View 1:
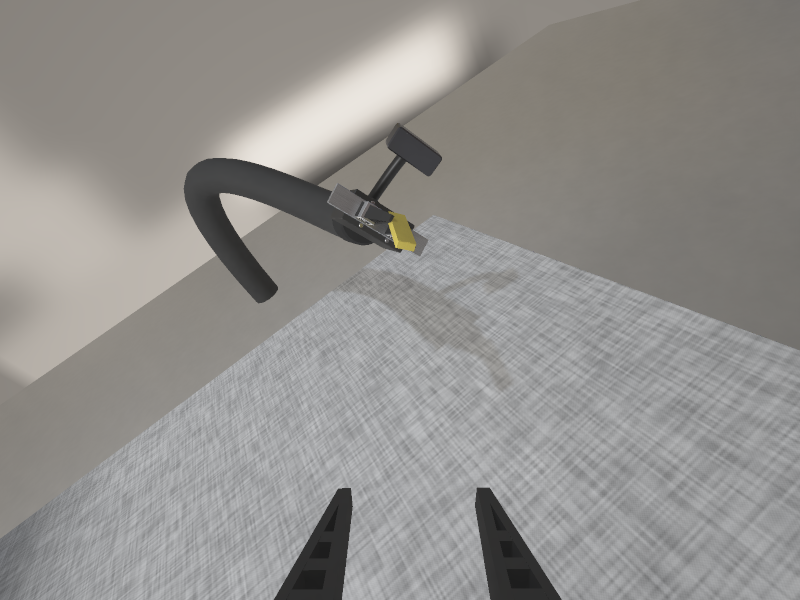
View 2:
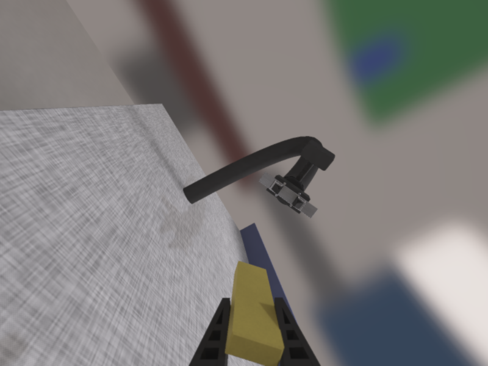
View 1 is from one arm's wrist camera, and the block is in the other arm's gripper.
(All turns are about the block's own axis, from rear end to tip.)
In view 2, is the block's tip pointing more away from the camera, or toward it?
Away
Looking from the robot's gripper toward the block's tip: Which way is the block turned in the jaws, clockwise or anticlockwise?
Clockwise
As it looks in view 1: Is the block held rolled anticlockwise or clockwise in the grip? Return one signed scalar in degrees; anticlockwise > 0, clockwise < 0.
18
